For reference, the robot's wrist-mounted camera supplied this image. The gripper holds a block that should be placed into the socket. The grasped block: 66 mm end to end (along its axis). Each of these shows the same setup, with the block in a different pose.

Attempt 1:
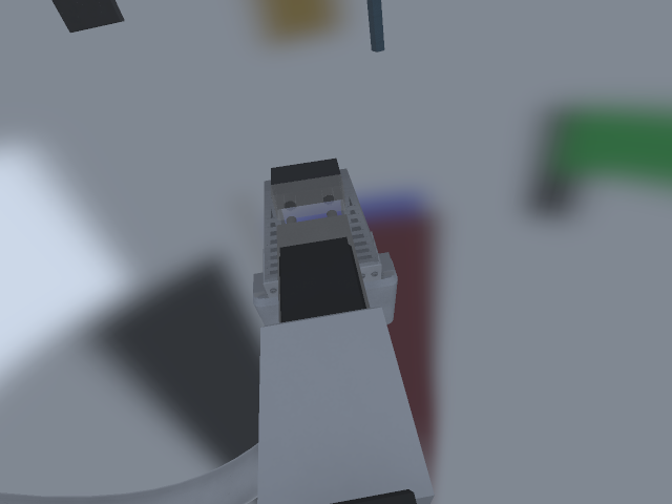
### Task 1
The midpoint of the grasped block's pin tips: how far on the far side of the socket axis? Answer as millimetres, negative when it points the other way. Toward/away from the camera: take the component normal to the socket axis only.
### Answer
0.0

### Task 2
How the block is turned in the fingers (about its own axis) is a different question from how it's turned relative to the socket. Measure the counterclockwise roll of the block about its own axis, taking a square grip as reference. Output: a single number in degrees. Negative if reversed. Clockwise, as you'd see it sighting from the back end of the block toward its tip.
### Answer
0

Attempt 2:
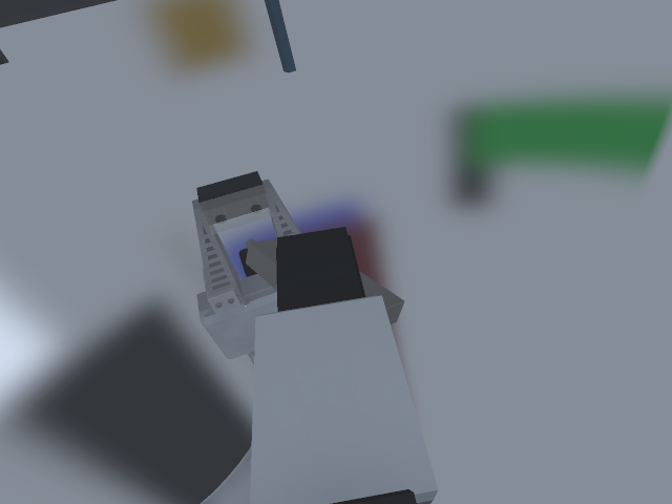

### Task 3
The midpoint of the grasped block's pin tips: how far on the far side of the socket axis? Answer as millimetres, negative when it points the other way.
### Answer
-4.1

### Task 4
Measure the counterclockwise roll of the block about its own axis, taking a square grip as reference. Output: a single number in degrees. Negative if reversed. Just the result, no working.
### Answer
-30

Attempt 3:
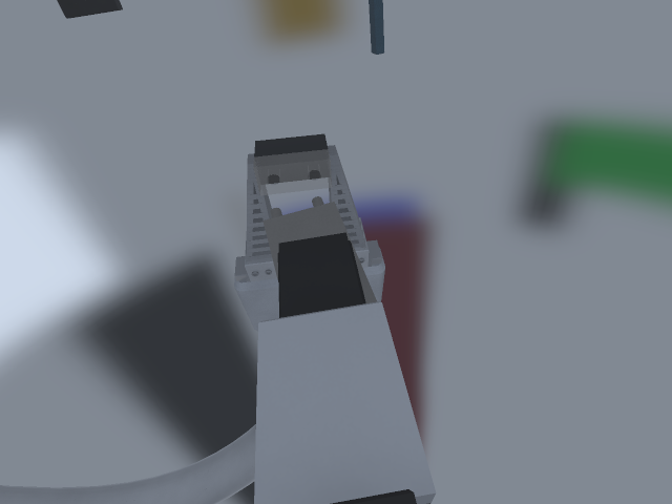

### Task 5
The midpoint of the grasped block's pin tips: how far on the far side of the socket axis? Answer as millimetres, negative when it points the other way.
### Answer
5.0

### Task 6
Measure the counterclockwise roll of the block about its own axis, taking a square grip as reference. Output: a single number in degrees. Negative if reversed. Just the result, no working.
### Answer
1

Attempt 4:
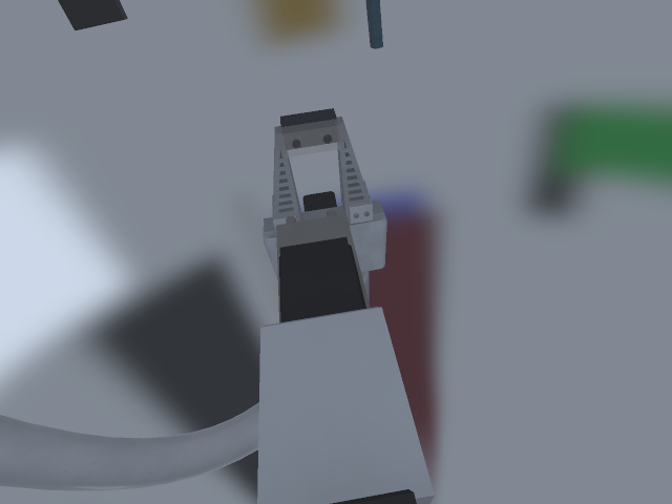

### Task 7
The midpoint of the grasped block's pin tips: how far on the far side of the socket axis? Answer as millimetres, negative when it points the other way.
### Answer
0.4

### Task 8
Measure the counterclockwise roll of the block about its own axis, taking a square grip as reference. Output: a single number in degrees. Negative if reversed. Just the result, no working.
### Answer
0

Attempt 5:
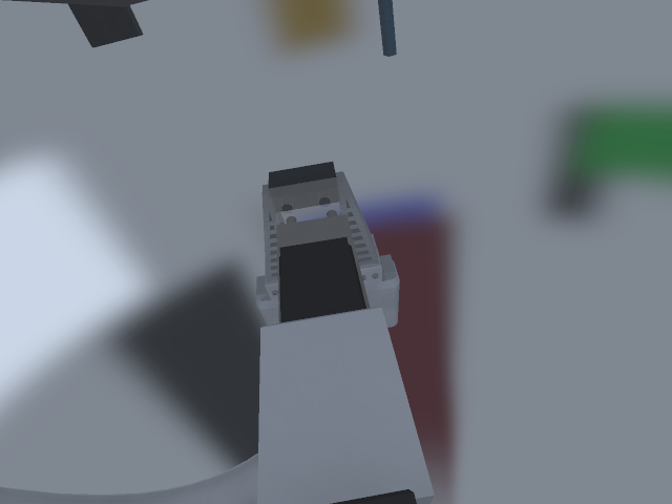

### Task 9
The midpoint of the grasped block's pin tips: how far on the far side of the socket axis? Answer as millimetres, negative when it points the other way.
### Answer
-2.5

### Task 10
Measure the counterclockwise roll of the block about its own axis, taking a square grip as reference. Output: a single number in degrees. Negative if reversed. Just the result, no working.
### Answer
0

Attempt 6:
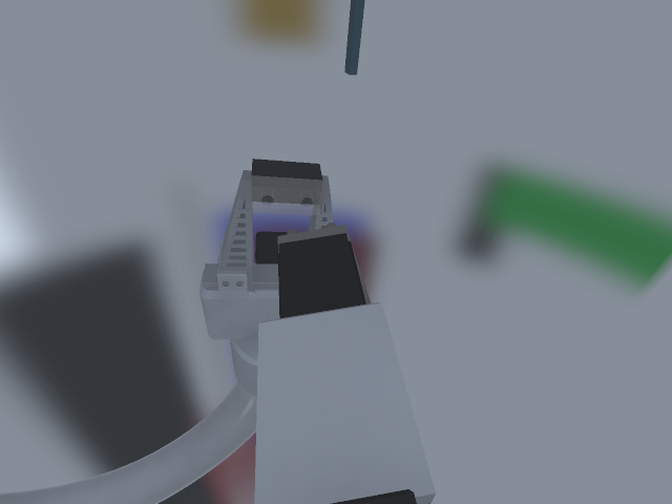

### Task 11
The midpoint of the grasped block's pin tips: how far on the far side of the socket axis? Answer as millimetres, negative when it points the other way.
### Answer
8.8

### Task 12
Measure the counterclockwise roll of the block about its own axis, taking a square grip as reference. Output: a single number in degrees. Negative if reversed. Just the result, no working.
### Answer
0
